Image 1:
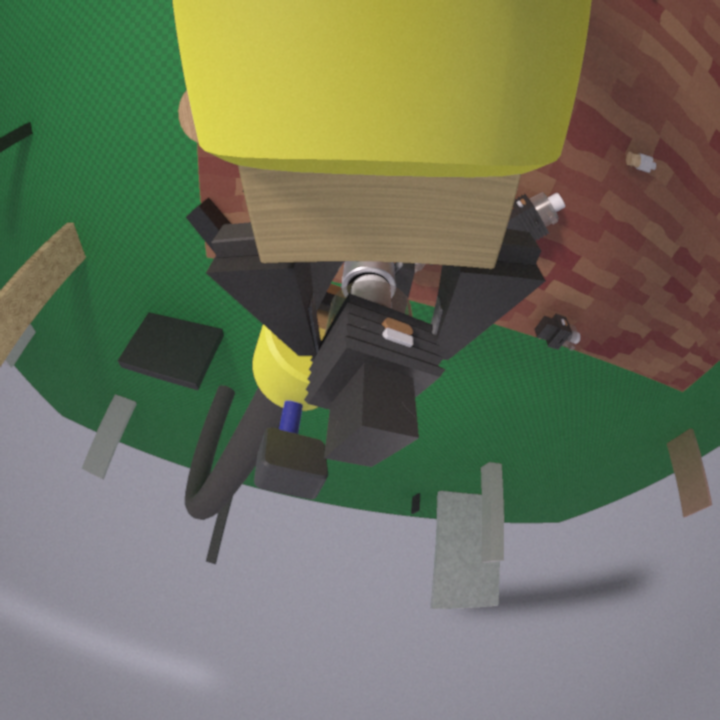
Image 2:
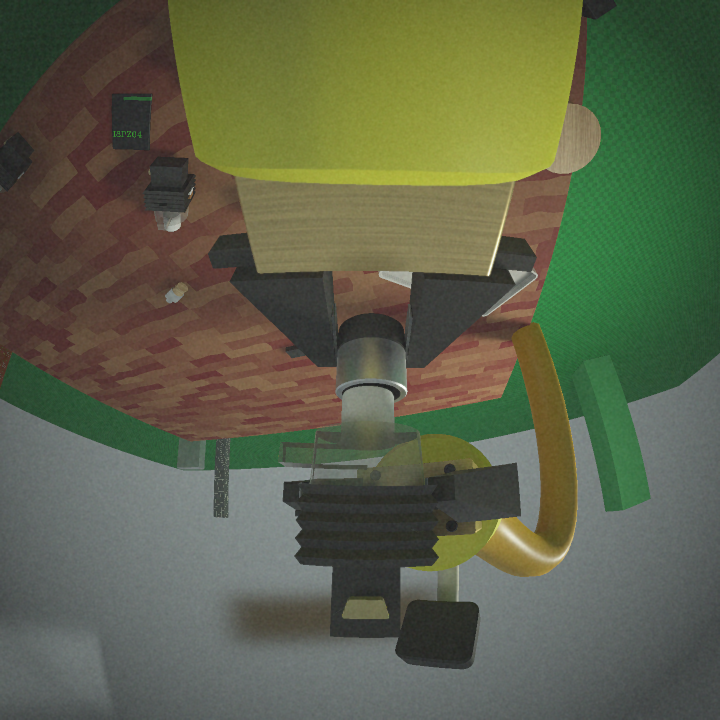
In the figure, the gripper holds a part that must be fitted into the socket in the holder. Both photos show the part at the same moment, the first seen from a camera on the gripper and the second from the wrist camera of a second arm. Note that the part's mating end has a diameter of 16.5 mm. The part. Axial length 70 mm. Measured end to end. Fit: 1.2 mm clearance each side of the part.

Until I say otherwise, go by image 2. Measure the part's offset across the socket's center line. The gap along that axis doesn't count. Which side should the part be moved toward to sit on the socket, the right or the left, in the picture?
right

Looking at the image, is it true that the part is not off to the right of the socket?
Yes

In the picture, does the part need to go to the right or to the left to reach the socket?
It needs to go to the right.
